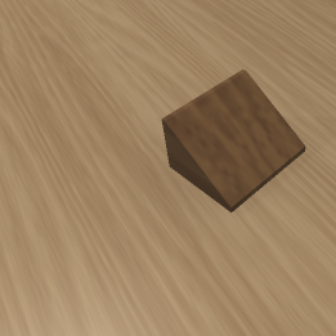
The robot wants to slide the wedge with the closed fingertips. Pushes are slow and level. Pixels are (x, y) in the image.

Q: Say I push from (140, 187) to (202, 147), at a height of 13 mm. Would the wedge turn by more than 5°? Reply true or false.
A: false
